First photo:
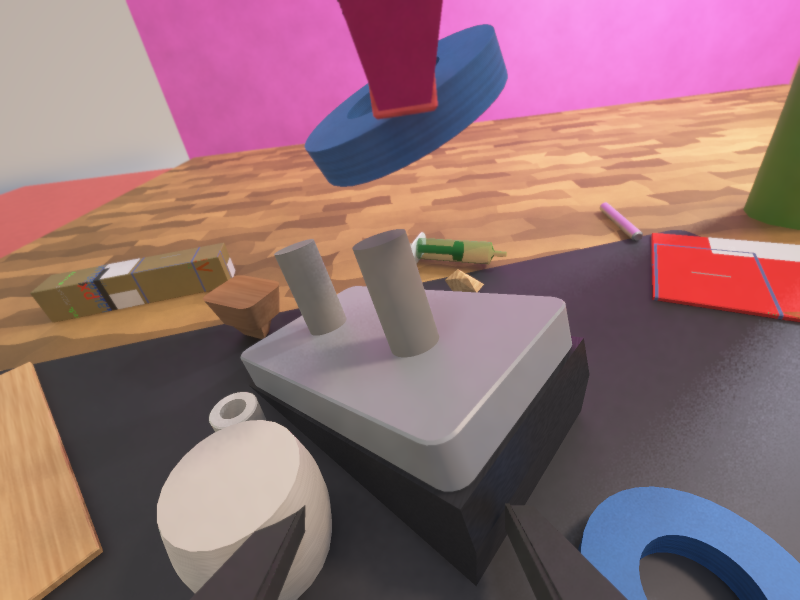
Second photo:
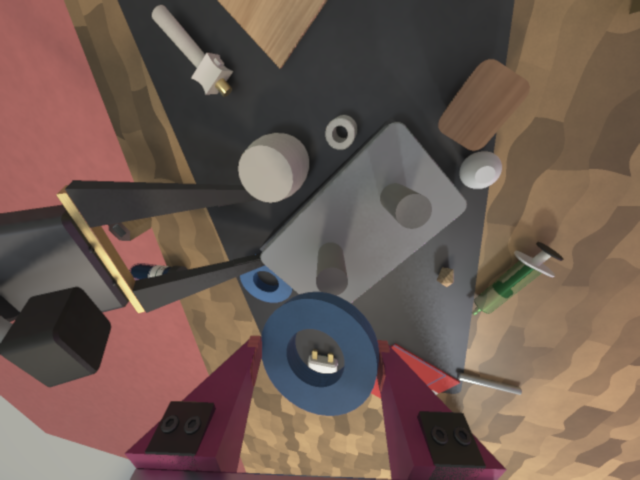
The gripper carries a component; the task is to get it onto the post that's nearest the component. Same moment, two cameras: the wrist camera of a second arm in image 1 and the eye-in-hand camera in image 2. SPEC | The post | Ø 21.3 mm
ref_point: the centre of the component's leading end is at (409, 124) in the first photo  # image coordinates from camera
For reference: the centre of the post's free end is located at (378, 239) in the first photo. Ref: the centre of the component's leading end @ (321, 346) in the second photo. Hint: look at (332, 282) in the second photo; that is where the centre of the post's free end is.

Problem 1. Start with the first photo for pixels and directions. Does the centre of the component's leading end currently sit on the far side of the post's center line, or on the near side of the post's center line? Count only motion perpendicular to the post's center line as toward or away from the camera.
near side

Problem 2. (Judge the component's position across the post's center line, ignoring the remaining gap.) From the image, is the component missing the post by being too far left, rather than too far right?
No

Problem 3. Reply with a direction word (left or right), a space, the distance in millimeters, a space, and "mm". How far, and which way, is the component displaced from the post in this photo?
right 22 mm

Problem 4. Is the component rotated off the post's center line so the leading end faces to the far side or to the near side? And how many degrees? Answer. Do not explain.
far side, 16.9 degrees

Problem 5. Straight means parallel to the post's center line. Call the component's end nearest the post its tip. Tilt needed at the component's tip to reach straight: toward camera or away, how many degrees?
Toward, 16.9°

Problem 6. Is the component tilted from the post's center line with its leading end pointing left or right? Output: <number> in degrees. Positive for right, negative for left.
12.3

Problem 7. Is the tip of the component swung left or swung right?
It's swung right.
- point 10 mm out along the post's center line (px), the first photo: (369, 213)
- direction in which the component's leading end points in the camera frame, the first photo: [0.48, 0.66, 0.59]
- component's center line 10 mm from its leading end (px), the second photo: (315, 356)
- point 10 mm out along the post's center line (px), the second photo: (332, 290)
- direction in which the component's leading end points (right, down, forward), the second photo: [0.31, -0.13, 0.94]
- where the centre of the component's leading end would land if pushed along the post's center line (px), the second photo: (322, 310)
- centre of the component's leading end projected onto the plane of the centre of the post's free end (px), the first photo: (437, 223)

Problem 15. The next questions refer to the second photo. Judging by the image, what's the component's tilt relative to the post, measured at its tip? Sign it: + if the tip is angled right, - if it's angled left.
16.7°

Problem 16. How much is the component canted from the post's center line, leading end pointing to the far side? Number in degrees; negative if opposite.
12.5
